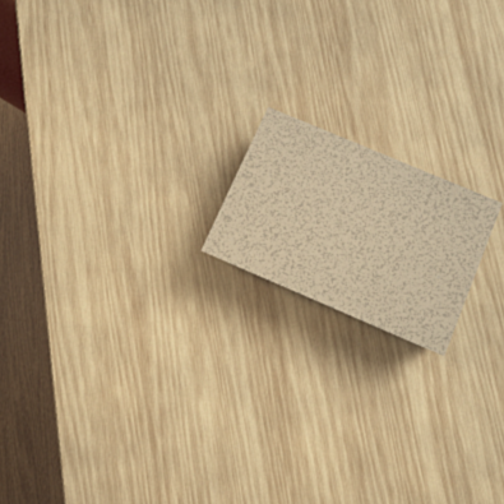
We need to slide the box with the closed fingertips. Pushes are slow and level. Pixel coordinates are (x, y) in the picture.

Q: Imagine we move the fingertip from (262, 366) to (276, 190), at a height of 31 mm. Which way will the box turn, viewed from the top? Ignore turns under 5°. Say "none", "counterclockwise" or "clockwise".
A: clockwise
